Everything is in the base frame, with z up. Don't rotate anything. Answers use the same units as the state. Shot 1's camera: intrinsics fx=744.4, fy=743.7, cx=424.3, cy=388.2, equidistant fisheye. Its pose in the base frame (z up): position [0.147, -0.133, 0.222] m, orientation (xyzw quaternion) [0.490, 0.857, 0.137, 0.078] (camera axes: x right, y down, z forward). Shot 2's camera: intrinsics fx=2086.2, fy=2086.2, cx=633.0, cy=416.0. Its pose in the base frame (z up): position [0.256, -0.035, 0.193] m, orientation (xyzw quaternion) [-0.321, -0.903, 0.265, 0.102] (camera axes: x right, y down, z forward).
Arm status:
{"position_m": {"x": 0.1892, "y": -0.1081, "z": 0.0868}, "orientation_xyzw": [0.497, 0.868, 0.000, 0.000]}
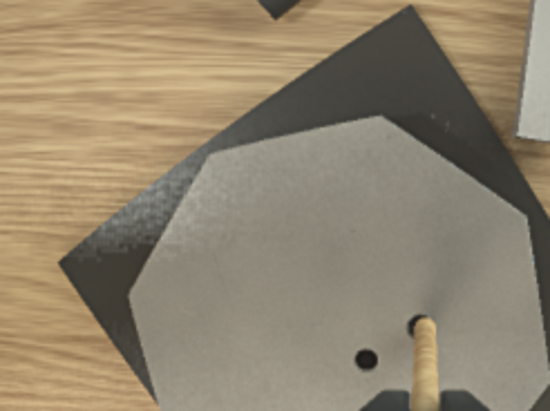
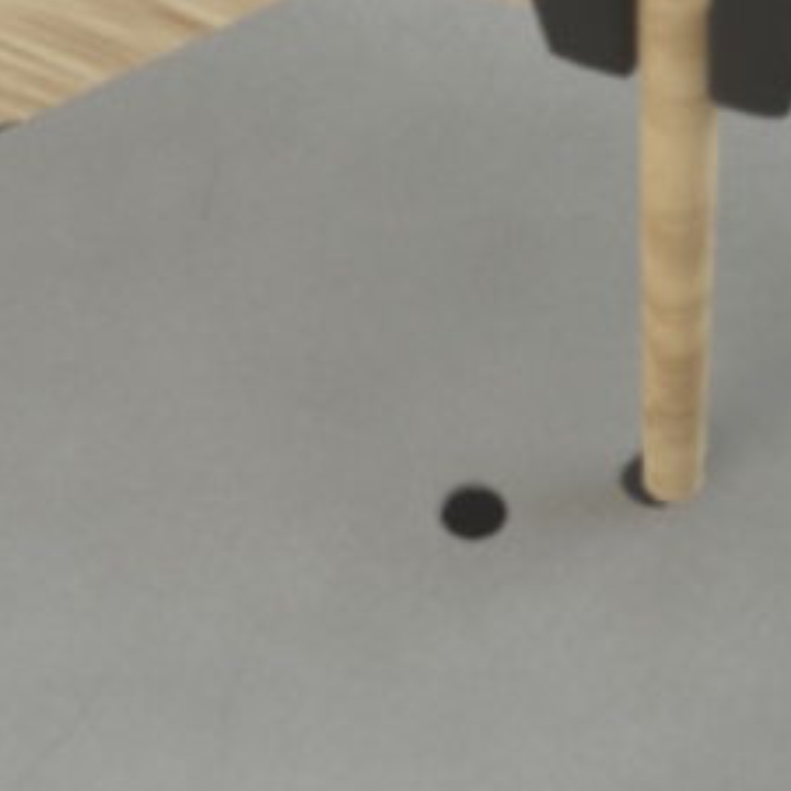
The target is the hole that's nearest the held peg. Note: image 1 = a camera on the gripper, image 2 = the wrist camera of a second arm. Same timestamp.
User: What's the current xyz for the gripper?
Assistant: {"x": 0.1892, "y": -0.1081, "z": 0.0868}
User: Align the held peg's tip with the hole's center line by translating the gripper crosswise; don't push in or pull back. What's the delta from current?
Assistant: {"x": 0.0009, "y": -0.0014, "z": 0.0000}
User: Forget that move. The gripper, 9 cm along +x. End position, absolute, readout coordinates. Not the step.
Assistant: {"x": 0.2792, "y": -0.1081, "z": 0.0868}
